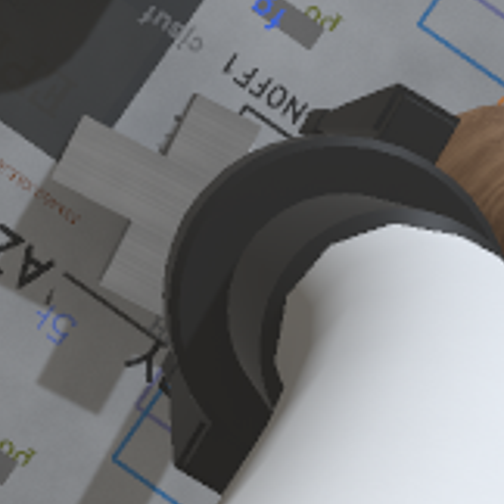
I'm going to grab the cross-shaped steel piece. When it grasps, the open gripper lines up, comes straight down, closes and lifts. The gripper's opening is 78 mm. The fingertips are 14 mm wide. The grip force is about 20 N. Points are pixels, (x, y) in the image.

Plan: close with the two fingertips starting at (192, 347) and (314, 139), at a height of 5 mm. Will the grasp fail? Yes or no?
No
